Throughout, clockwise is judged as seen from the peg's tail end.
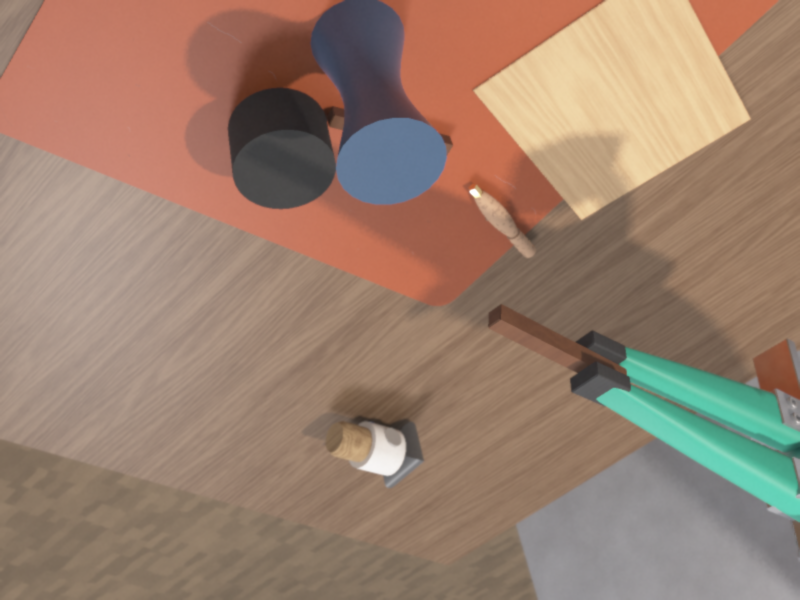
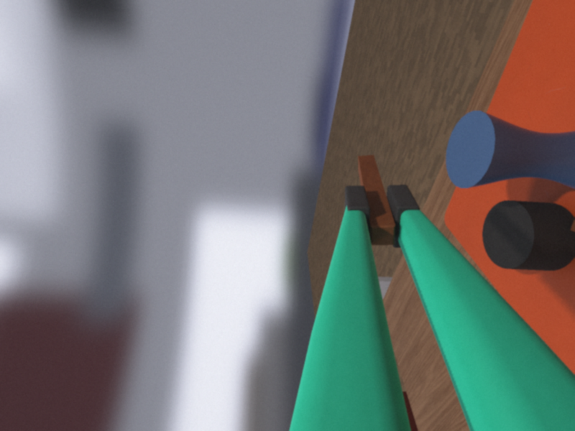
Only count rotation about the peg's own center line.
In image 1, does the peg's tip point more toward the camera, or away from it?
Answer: Toward

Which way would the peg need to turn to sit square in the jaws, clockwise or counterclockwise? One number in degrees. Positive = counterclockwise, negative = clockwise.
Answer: -3
